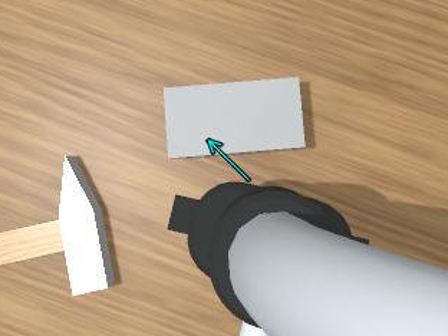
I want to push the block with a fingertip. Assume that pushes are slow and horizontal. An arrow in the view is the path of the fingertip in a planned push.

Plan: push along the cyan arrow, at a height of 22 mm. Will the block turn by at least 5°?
Yes.
